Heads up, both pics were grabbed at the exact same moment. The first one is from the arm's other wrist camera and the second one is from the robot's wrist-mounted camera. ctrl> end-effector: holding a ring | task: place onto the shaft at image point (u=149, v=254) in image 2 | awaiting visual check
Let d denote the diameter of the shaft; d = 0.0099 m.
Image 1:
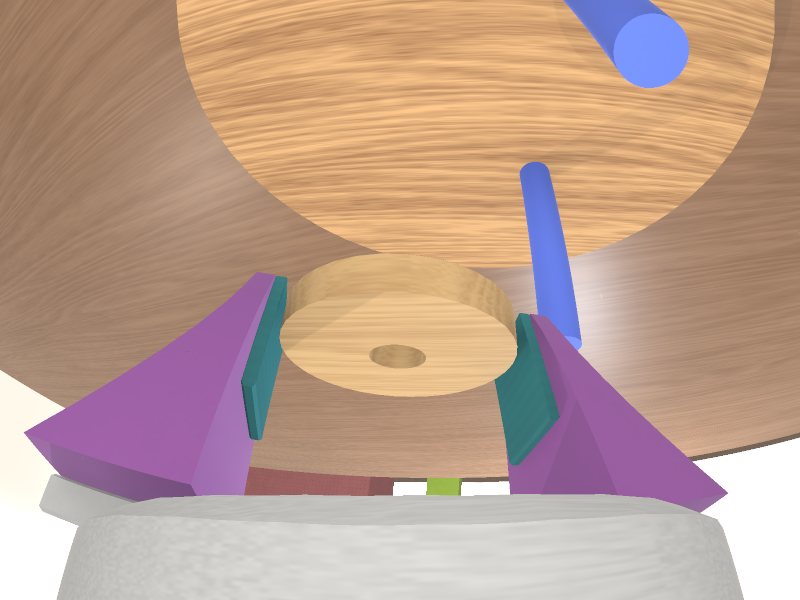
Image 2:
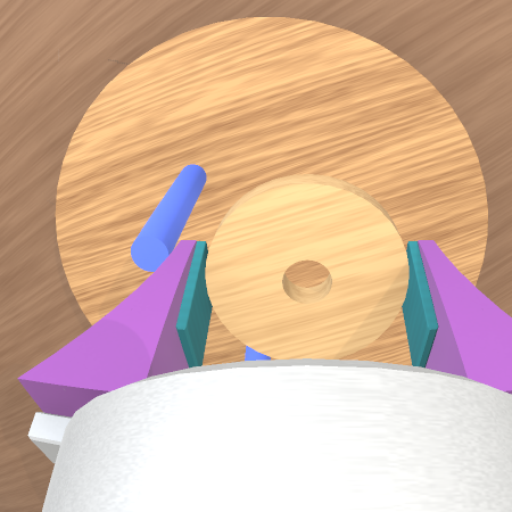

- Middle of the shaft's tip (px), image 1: [561, 346]
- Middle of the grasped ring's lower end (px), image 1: [399, 323]
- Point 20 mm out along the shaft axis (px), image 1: [568, 428]
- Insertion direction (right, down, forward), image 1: [0.10, -0.83, 0.56]
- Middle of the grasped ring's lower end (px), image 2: [307, 267]
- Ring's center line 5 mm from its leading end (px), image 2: [307, 277]
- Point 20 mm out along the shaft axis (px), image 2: [126, 296]
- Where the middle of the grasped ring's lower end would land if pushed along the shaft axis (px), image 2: [306, 261]
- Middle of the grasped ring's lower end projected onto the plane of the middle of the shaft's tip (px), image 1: [401, 311]

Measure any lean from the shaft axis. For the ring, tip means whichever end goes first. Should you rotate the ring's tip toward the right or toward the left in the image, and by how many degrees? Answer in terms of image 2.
Toward the left, 3°

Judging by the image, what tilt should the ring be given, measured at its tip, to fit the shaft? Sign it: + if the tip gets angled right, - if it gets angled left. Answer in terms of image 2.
-3°

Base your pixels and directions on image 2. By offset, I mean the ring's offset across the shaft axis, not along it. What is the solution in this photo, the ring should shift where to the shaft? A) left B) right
A

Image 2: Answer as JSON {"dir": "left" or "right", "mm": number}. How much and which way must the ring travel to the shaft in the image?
{"dir": "left", "mm": 38.0}

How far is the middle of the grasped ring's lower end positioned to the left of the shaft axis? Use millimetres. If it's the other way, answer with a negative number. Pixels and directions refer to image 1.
35.2

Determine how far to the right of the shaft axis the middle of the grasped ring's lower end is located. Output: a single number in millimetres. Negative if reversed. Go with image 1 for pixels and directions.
-35.2
